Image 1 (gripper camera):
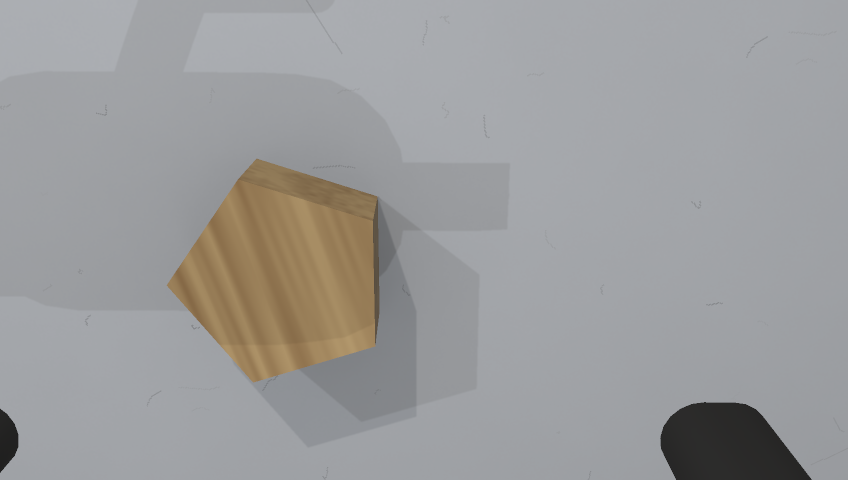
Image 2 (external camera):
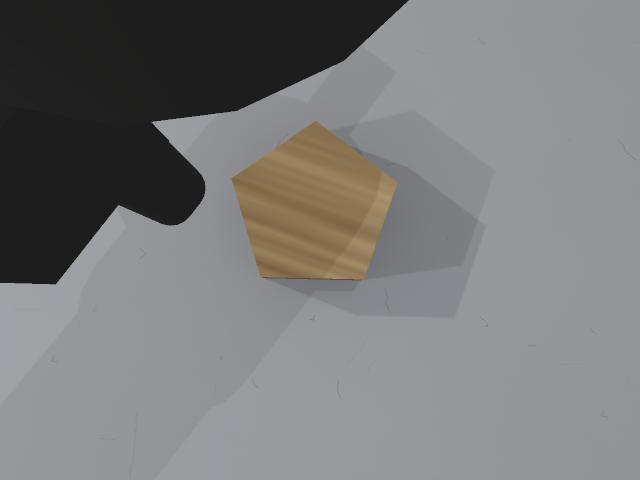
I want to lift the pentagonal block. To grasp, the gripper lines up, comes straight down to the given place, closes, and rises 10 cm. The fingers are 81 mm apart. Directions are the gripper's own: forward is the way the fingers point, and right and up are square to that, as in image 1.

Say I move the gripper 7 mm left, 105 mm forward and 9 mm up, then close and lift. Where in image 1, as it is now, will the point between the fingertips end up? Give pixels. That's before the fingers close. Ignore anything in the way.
(353, 169)

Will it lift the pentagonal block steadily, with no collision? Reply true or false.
false

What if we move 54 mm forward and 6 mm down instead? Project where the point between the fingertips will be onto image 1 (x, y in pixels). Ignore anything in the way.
(368, 302)

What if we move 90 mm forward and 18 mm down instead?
(378, 293)

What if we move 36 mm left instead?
(60, 427)

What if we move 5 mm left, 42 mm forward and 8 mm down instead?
(336, 338)
